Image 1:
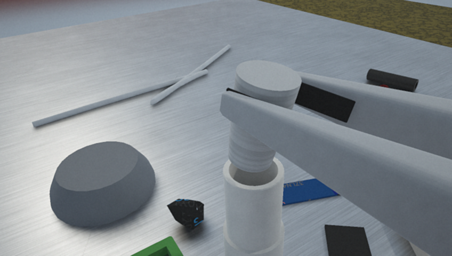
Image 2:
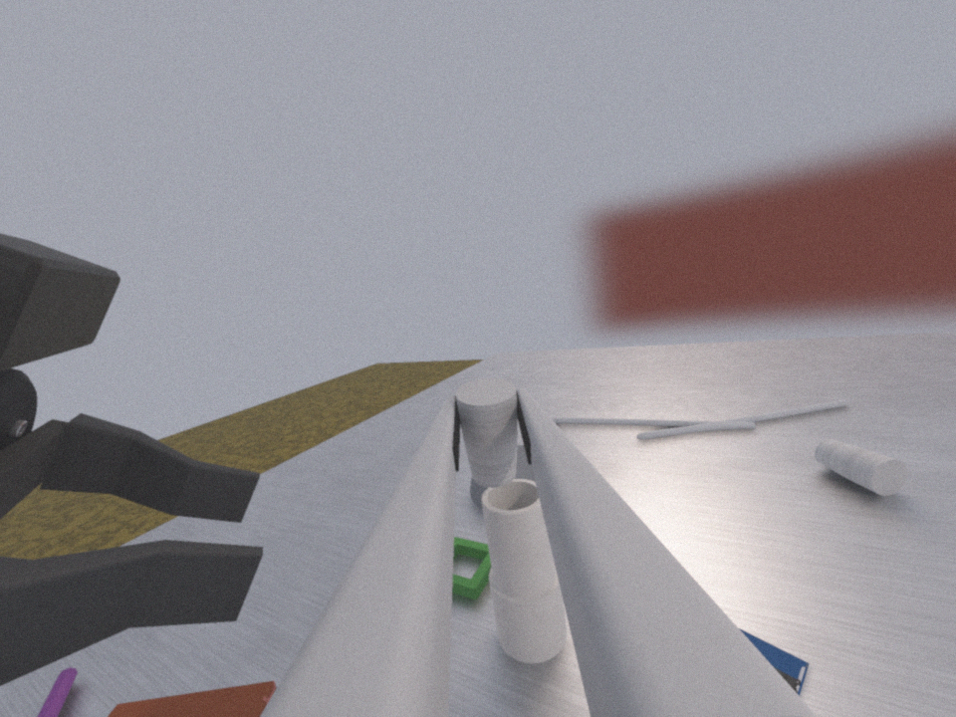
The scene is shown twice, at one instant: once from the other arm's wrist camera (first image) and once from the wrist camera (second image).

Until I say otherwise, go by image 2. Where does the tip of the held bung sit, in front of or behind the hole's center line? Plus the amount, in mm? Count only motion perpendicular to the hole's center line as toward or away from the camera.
2 mm in front

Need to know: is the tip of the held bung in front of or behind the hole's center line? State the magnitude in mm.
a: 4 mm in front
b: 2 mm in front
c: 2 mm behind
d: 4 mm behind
b

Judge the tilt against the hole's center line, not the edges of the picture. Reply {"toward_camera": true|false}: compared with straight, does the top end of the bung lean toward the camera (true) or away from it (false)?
{"toward_camera": true}

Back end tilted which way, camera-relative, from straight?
Toward the camera.

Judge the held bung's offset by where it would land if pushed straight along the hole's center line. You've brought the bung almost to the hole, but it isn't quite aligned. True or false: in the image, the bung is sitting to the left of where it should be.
True
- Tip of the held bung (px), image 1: (249, 156)
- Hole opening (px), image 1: (253, 169)
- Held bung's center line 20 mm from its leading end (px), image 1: (258, 118)
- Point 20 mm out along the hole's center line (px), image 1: (253, 133)
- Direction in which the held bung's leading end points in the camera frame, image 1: [-0.13, 0.81, 0.57]
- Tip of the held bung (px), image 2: (494, 472)
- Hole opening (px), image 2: (513, 494)
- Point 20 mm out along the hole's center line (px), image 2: (507, 452)
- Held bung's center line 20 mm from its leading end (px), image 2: (490, 432)
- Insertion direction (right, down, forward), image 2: [0.14, 0.97, 0.19]
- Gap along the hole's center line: 12 mm
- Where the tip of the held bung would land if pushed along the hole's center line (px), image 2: (497, 499)
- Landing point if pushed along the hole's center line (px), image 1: (250, 179)
